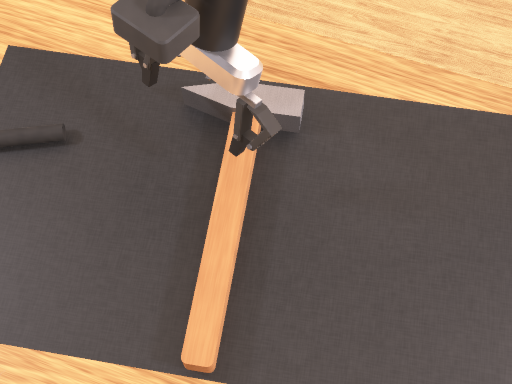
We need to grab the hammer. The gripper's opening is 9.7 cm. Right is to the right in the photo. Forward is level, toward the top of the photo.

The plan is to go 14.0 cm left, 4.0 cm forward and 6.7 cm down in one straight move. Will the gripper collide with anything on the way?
Yes.
